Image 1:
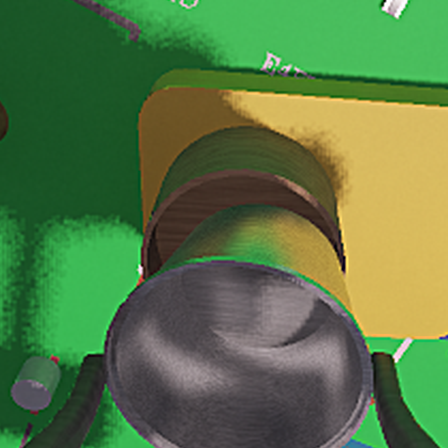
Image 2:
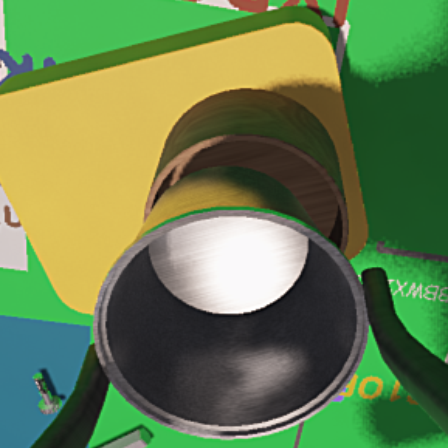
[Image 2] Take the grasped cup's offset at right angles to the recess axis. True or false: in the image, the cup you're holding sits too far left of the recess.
True
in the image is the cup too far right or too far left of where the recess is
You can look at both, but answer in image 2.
too far left
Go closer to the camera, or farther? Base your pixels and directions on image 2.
Closer.
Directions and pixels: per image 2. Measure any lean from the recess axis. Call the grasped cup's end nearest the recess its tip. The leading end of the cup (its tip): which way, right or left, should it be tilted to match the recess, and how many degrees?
Right, 4°
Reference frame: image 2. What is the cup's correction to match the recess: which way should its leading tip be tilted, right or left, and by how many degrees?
Right, 4 degrees
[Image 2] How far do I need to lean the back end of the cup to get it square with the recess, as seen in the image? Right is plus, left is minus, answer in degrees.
-4°
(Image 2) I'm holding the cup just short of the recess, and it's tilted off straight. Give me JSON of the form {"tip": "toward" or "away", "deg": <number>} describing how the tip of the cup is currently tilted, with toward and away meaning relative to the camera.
{"tip": "away", "deg": 3}
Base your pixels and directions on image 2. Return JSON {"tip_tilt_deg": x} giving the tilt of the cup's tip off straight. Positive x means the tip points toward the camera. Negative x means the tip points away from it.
{"tip_tilt_deg": -3}
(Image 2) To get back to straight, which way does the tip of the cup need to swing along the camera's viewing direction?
Toward the camera
